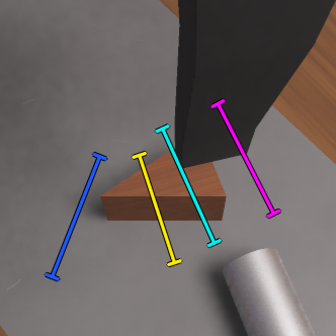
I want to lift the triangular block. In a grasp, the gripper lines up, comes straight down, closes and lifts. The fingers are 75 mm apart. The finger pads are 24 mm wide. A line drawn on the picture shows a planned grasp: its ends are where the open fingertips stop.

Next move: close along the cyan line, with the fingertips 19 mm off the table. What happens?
It's held firmly, and lifts cleanly.
